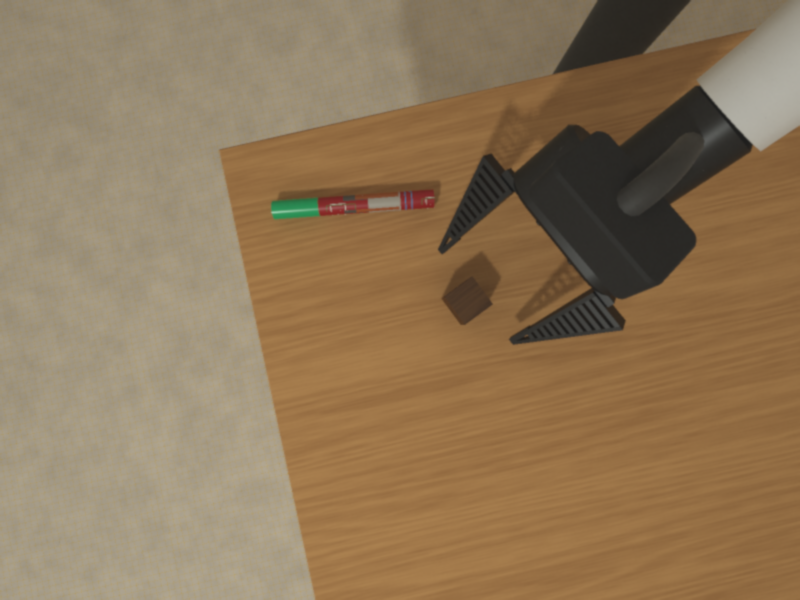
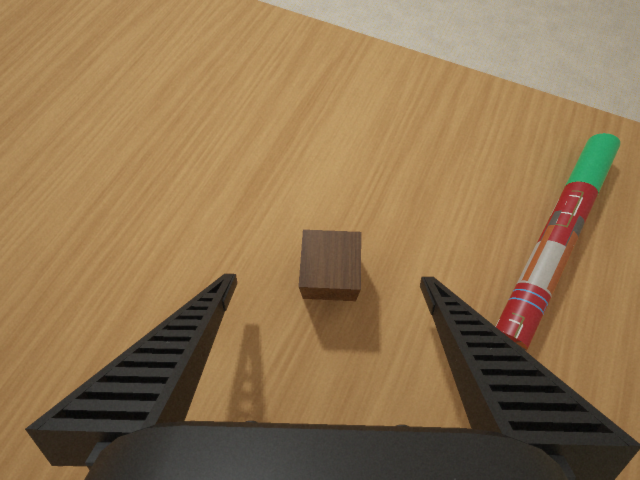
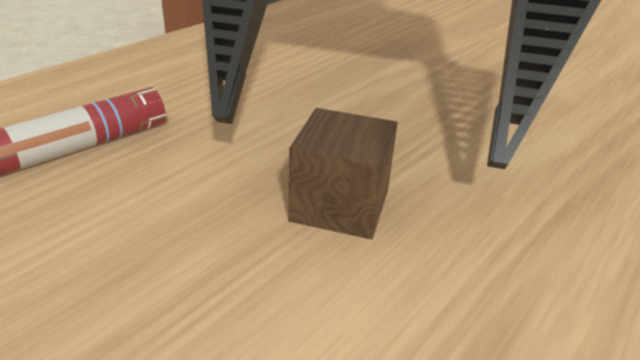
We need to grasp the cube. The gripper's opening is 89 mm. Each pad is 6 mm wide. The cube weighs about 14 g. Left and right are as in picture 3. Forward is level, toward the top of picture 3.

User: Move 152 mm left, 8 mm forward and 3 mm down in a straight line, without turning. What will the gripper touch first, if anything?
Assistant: The cube
